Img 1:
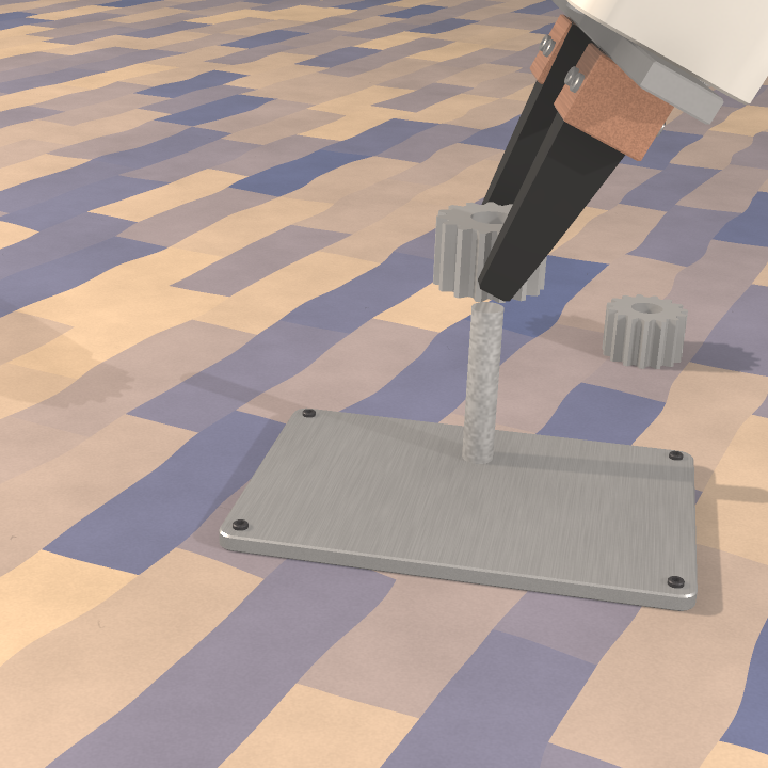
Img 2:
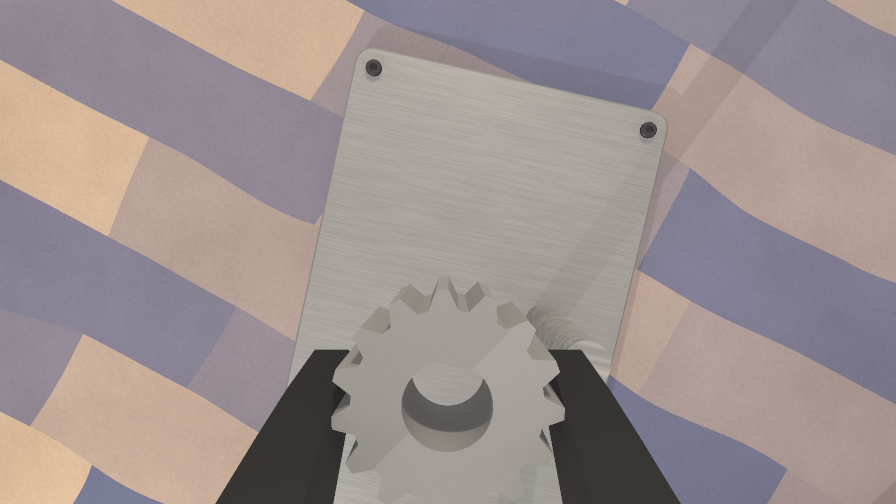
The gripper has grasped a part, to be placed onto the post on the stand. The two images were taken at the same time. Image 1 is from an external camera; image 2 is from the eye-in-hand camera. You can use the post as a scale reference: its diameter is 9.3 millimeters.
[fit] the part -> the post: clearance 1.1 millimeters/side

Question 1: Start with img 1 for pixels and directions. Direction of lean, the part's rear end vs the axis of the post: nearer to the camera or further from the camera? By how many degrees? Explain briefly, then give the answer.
If it were straight, the part would be seen about 71° from end-on
It's seen about 71° from end-on
Its rear end leans 71 - 71 = 0°
Answer: 0 degrees
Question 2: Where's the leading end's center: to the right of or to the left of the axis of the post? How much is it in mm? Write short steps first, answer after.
Leading end at (488, 283), post at (487, 307)
Gap along the axis ≈ 15.9 mm
Pushed straight on, it lands at (484, 339)
Its miss has a component of 1.1 px to the left
Scale that way ≈ 3.61 px/mm
Offset = 1.1 / 3.61 = 0.3 mm
Answer: 0.3 mm left
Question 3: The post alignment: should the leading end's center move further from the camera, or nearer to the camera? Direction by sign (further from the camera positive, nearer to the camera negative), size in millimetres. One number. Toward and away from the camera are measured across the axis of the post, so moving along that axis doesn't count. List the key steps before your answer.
Img 1: leading end at (488, 283), post at (487, 307)
Img 2: leading end at (447, 369), post at (586, 365)
Let g be the gap along the axis, d the offset away from img 1's camera, and s the offset to the right in img 1
s ≈ -0.3 mm
In img 1 it looks 6.2 mm out along the axis: 0.94 g + 0.34 d = 6.2
In img 2 it looks -15.9 mm across the axis (right is positive): 0.62 d - 0.78 s = -15.9
Solving: g = 16.0 mm, d = -26.0 mm
Answer: 26.0
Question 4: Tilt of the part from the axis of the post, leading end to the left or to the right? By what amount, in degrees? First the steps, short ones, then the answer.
Leading end at (488, 283)
10 mm back along its center line: (490, 247)
If it were straight, that would be at (490, 247)
The difference has a component of 0.0 px to the right
At about 3.83 px/mm, that's 0.0 / 3.83 = 0.0 mm
Its rear end leans asin(0.0 / 10) = 0° that way
Answer: 0 degrees
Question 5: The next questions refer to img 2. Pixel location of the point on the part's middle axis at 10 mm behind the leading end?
(447, 387)
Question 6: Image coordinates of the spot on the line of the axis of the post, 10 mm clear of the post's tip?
(600, 379)
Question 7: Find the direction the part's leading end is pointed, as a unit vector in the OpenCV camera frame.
[0.00, -0.05, 1.00]
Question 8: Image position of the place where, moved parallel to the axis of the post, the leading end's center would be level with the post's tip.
(447, 347)
